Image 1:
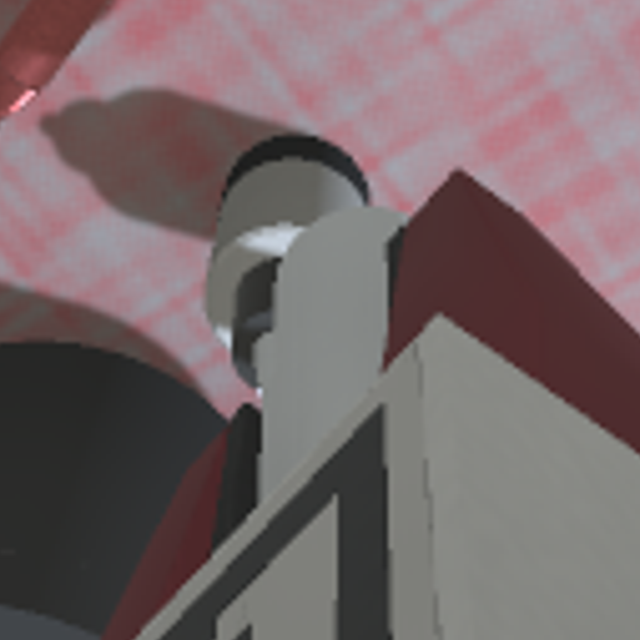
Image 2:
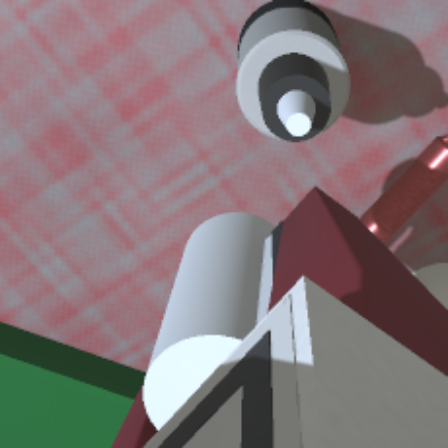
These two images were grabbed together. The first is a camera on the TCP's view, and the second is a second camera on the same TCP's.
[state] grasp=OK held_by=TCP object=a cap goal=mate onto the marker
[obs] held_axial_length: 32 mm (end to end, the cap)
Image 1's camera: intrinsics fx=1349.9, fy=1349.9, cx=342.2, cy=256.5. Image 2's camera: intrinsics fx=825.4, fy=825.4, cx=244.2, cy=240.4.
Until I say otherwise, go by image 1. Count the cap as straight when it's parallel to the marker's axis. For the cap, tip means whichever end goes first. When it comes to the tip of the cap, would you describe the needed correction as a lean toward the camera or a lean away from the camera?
Away
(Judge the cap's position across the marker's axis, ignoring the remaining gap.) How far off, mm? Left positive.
-7 mm
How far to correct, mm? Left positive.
7 mm
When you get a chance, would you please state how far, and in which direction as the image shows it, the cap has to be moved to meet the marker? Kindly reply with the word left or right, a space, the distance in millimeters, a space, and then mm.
left 7 mm
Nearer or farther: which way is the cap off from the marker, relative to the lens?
Nearer
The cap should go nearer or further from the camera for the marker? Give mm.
Further, 17 mm.
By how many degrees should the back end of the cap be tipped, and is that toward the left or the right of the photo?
3°, toward the left.
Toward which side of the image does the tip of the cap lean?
Left
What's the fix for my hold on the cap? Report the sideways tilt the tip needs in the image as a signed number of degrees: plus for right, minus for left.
3°
